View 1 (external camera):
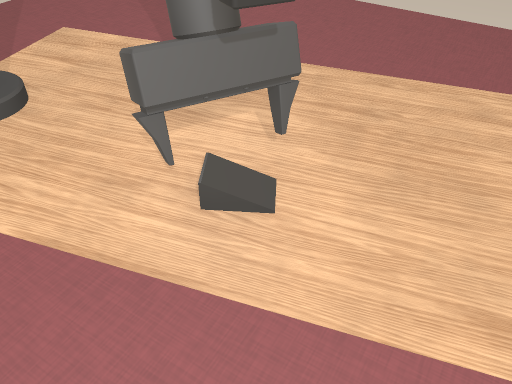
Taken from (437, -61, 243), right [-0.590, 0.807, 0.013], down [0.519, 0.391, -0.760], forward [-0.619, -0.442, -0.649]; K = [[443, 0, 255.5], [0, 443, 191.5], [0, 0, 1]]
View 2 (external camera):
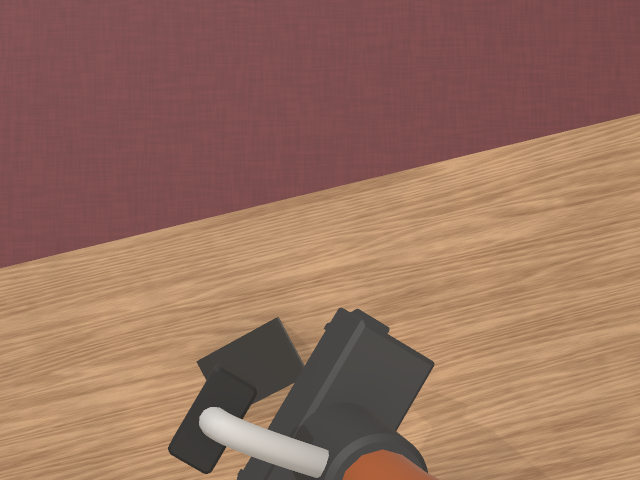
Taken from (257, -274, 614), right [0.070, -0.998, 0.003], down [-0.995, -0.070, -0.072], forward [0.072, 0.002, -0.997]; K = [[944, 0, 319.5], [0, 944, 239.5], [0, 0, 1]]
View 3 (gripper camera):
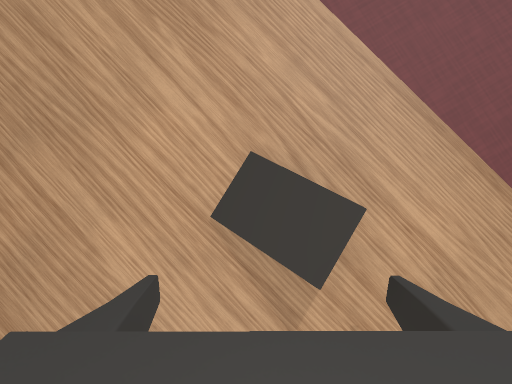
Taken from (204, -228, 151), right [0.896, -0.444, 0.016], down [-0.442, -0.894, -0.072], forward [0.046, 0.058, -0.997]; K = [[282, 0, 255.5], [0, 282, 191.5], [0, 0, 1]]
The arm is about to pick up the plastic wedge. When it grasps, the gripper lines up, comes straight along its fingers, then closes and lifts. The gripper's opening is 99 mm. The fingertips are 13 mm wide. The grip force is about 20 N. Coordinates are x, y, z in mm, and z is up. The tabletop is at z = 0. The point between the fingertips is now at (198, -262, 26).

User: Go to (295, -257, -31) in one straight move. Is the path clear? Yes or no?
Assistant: No
